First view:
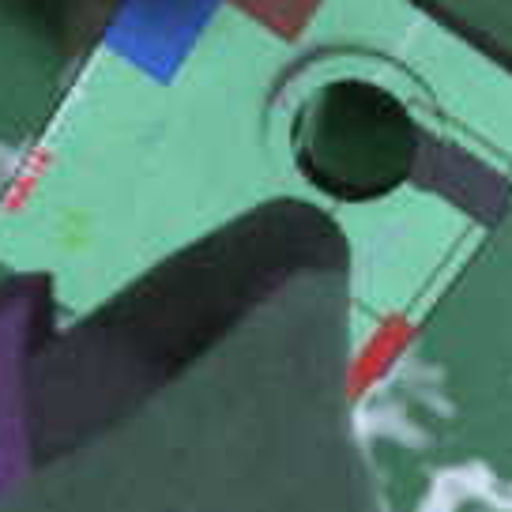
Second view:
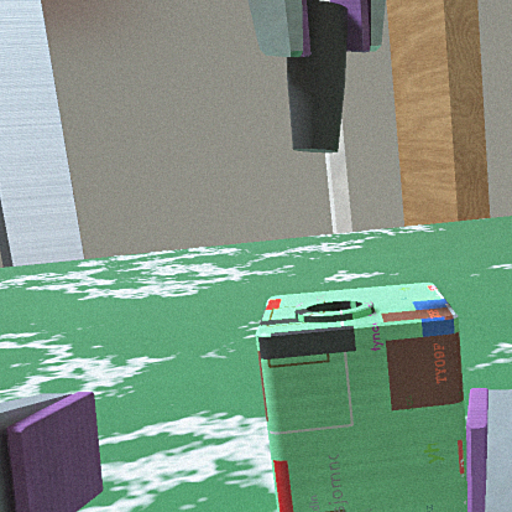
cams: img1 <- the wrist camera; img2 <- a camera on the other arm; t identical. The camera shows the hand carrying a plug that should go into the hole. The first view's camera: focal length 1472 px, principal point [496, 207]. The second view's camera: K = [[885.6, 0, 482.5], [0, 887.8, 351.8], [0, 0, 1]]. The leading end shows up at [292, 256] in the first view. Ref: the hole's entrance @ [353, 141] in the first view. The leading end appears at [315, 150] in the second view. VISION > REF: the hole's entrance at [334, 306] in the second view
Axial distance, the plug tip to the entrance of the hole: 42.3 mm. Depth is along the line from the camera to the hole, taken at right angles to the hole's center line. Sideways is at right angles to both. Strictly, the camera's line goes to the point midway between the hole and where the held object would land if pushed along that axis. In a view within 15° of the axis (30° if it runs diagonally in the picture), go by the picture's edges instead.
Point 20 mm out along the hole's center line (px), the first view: [322, 192]
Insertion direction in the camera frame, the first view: [0.08, -0.31, 0.95]
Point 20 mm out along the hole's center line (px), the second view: [327, 234]
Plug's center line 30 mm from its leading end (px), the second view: [316, 33]
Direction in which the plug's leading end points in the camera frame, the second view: [-0.04, 0.99, 0.14]
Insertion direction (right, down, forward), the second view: [0.06, 0.97, 0.24]
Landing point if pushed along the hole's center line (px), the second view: [331, 307]
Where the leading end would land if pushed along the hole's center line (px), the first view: [365, 135]
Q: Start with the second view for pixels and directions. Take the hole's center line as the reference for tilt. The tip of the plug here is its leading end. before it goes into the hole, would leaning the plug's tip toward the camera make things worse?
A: yes
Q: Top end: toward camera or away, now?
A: away
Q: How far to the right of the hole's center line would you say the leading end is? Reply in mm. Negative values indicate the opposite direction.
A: -0.8
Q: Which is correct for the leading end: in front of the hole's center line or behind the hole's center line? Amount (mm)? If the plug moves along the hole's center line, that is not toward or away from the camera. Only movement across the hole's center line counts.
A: In front, 1.6 mm
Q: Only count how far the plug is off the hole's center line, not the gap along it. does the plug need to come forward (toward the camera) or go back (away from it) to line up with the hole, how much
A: back, 1.6 mm
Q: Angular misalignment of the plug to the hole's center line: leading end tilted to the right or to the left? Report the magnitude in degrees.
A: Left, 6°
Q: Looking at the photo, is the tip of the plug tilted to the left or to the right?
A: To the left.
